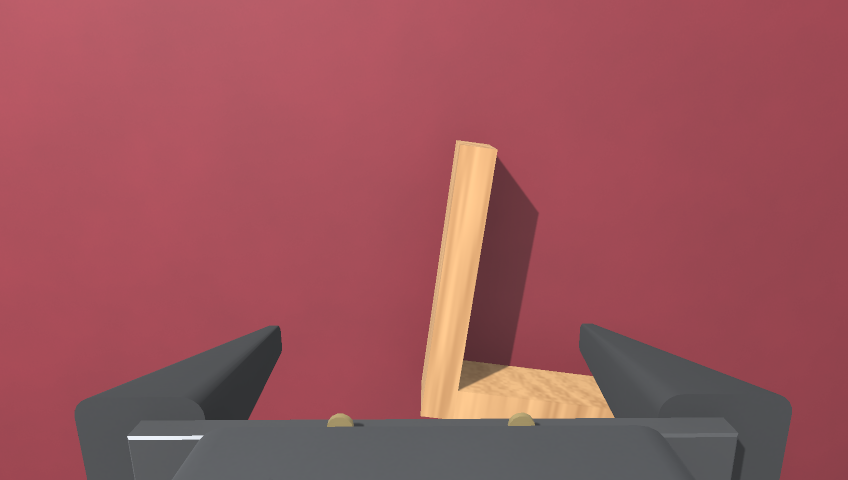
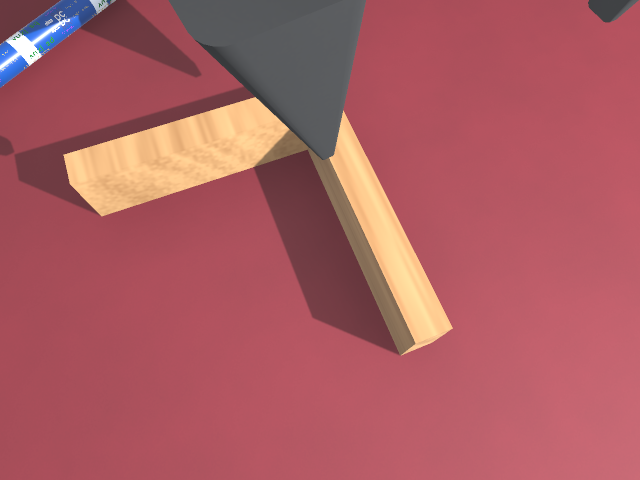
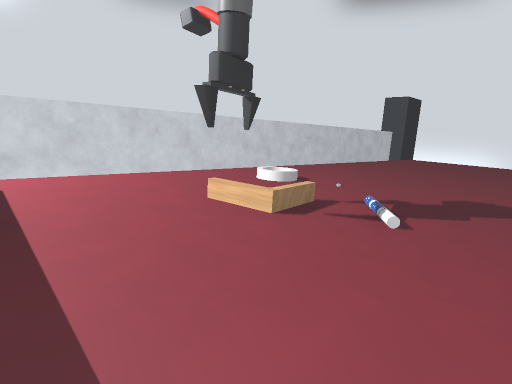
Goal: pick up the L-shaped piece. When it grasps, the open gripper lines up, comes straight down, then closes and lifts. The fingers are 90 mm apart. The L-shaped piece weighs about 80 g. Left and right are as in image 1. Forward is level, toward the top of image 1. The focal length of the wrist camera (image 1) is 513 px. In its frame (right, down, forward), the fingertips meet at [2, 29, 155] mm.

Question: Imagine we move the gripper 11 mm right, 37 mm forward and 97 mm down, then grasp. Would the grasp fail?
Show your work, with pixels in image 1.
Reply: Open fingertips: [355, 175] and [548, 173]
Their height above the table: 19 mm
Way in: clear.
The fingers overlap it by 14 mm from their tips.
Width at the pads: 16 mm
Once gripped, the pads press on it head-on.
Weight: about 80 g
Center of mass: [503, 336], 86 mm horizontally from the middle of where it's gripped
The pads can hold that.
Answer: No

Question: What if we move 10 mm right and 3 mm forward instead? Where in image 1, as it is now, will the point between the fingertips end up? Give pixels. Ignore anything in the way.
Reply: [463, 327]

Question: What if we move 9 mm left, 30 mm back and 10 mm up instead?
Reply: [398, 445]
